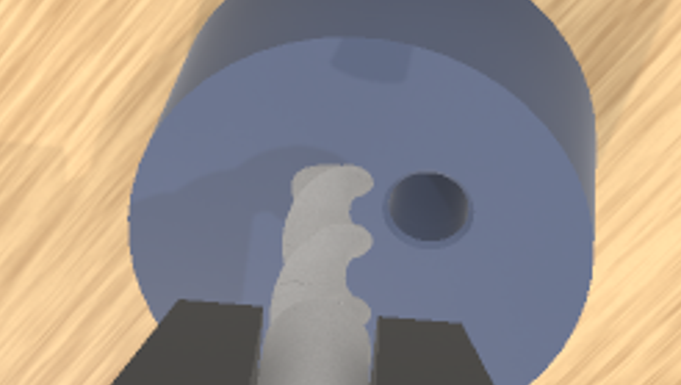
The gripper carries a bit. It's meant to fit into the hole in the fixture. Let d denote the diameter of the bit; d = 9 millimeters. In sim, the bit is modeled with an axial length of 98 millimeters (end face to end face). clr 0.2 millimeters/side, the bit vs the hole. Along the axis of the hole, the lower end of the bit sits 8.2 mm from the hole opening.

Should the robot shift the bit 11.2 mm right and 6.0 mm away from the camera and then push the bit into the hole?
No. Tilt the bit's back end 3 degrees left and 16 degrees away from the camera, pivoting on its leading end. Then make that move, and guide it straight in.
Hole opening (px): (428, 210)
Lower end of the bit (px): (333, 182)
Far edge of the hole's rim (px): (420, 243)
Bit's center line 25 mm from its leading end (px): (326, 247)
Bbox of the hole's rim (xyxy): [388, 175, 467, 244]
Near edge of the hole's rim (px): (435, 176)
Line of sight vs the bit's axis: 15 degrees
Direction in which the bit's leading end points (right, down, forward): [-0.06, -0.19, 0.98]
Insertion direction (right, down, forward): [0.06, -0.44, 0.90]
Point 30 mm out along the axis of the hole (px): (403, 359)
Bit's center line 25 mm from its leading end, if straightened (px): (300, 307)
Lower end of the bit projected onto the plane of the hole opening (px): (342, 146)
